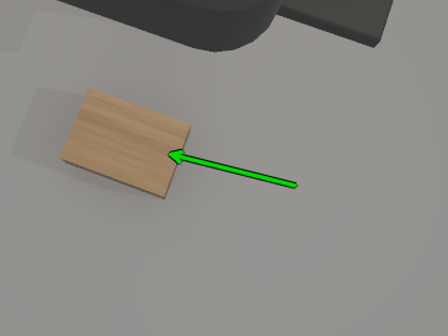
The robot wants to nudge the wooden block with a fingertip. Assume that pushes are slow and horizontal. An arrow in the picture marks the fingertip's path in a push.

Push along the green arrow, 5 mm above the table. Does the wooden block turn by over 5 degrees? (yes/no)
no
